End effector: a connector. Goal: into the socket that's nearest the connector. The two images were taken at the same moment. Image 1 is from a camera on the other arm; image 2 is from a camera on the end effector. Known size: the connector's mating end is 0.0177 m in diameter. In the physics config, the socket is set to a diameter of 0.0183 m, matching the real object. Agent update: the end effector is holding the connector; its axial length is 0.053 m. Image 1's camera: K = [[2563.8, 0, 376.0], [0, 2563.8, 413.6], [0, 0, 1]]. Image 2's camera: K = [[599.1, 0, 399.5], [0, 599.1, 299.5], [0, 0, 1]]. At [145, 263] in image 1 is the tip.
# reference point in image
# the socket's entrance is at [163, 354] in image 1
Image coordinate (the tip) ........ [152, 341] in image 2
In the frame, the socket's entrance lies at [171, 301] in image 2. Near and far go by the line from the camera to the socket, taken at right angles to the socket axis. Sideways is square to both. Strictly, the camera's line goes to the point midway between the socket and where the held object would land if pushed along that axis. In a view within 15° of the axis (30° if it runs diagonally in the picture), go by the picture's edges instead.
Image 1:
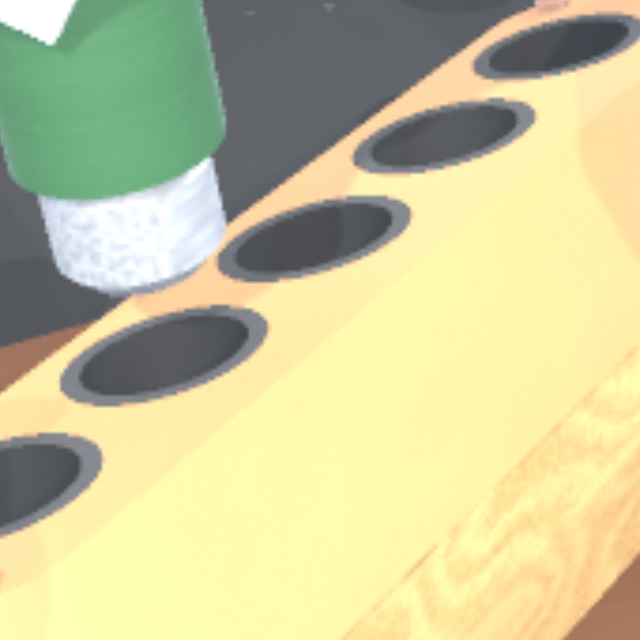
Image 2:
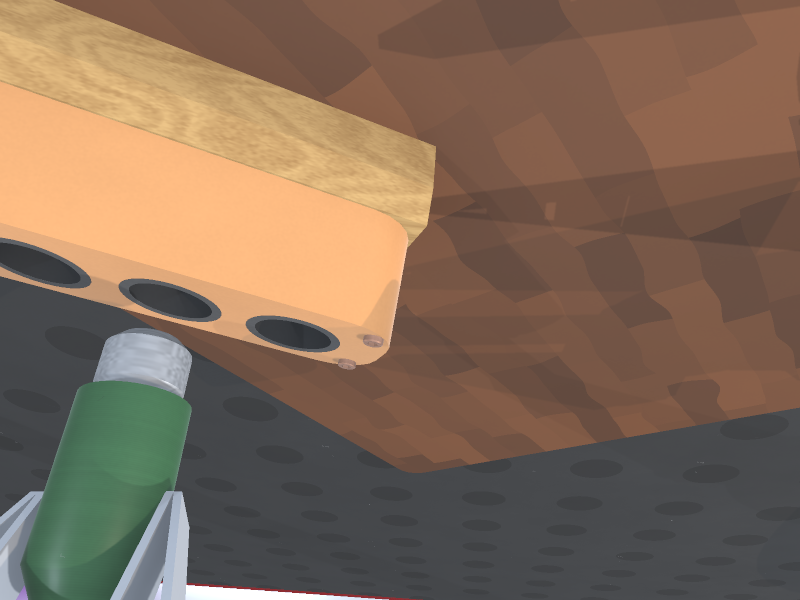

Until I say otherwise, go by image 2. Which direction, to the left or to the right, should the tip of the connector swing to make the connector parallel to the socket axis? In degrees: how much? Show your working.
Tip at [152, 341]
30 mm back along its center line: [114, 481]
If it were straight, that would be at [102, 483]
The difference has a component of 10.4 px to the right
At about 5.54 px/mm, that's 10.4 / 5.54 = 1.9 mm
Its tail end leans asin(1.9 / 30) = 4° that way, so its tip points to the left
Answer: right, 4°
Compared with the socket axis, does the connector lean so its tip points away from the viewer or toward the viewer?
away
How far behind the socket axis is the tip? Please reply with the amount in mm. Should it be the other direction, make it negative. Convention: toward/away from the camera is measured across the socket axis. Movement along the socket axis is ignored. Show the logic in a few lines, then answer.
Image 2: tip at [152, 341], socket at [171, 301]
Image 1: tip at [145, 263], socket at [163, 354]
Let g be the gap along the axis, d the offset away from image 2's camera, and s the offset to the right in image 2
s ≈ -0.9 mm
In image 2 it looks 9.4 mm out along the axis: 0.95 g + 0.32 d = 9.4
In image 1 it looks 1.0 mm across the axis (right is positive): -0.65 d - 0.76 s = 1.0
Solving: g = 10.1 mm, d = -0.5 mm
Answer: -0.5
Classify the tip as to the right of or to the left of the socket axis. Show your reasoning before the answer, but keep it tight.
Tip at [152, 341], socket at [171, 301]
Gap along the axis ≈ 10.1 mm
Pushed straight in, it lands at [167, 299]
Its miss has a component of 4.4 px to the left
Scale that way ≈ 4.75 px/mm
Offset = 4.4 / 4.75 = 0.9 mm
Answer: left
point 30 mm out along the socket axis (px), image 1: [78, 85]
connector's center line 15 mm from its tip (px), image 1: [115, 134]
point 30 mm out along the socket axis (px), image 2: [125, 433]
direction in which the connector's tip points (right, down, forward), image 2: [0.03, -0.85, 0.52]
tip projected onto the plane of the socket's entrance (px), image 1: [173, 350]
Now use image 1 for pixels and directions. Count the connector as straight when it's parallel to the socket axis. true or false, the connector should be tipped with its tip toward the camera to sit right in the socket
true
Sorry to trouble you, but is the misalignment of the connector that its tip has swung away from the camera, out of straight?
Yes
